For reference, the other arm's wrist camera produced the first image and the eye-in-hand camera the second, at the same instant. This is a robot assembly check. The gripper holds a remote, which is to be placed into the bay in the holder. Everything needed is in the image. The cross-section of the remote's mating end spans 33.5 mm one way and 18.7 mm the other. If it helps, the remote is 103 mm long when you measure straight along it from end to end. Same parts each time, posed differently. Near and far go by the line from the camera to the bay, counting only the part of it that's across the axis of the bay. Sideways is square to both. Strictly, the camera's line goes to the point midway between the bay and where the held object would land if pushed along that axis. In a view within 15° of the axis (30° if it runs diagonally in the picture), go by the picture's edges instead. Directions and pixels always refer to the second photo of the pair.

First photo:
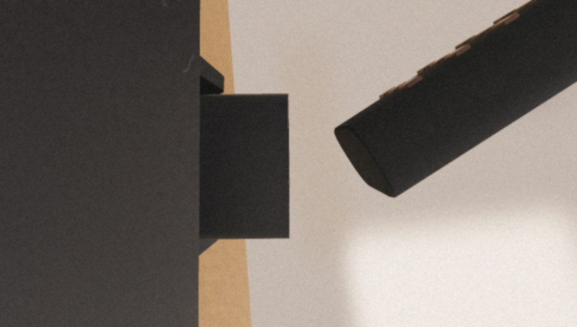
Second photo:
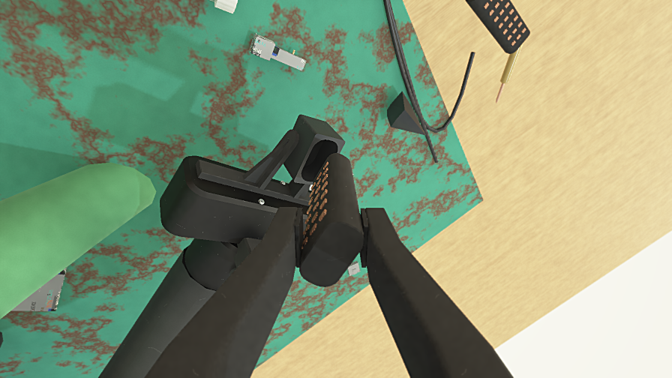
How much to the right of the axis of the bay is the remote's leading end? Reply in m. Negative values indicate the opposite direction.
0.001
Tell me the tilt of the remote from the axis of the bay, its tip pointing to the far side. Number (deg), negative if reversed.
30.0
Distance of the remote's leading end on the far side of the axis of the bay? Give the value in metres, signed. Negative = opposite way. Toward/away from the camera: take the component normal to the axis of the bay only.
0.002
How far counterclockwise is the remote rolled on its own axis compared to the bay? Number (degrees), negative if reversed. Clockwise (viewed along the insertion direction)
-6.8
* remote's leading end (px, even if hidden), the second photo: [331, 174]
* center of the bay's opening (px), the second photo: [319, 161]
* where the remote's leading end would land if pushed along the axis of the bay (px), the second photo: [322, 162]

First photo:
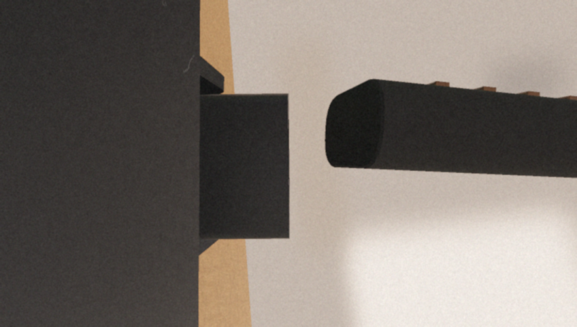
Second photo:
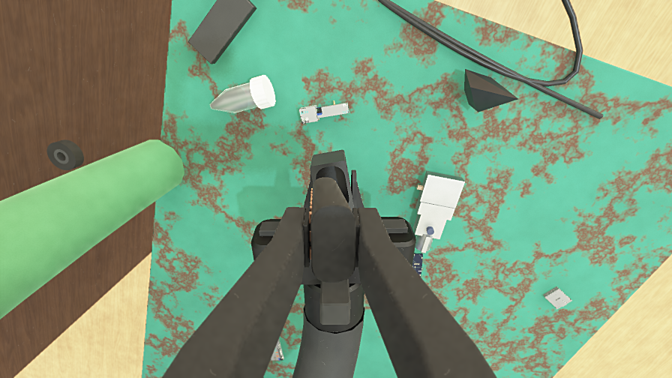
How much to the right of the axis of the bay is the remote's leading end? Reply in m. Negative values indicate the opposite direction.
-0.005
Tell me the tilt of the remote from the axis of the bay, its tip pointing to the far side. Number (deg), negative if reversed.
13.7
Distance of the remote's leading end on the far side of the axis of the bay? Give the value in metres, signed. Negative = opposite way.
0.003
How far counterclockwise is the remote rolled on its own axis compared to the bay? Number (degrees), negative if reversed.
-11.1
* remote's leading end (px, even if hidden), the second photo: [325, 199]
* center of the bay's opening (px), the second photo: [332, 189]
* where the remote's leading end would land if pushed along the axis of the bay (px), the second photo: [325, 192]

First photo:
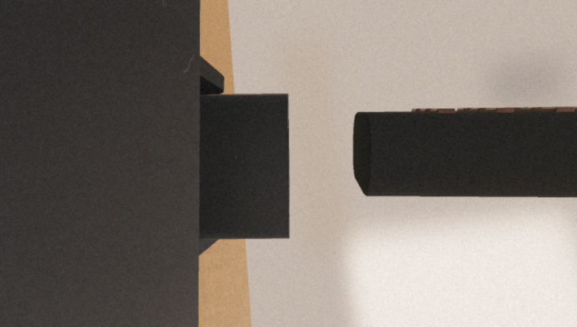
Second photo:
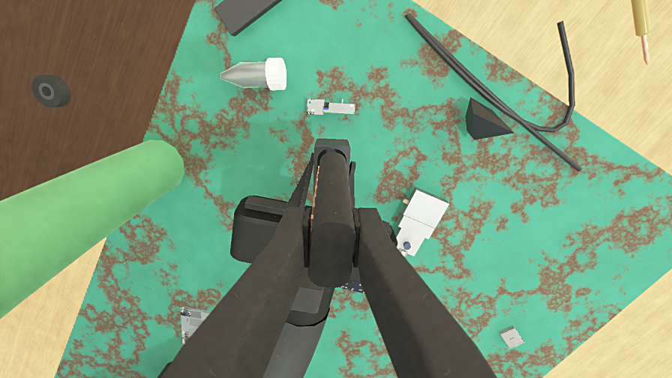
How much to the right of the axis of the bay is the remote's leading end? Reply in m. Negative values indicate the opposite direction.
0.000
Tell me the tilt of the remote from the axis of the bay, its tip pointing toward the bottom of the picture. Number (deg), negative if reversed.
-4.0
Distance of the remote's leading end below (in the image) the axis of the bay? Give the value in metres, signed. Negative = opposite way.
-0.003
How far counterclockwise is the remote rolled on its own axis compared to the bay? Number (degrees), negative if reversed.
-2.6
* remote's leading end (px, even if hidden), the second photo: [331, 174]
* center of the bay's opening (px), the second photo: [331, 172]
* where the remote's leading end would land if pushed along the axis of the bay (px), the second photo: [331, 168]
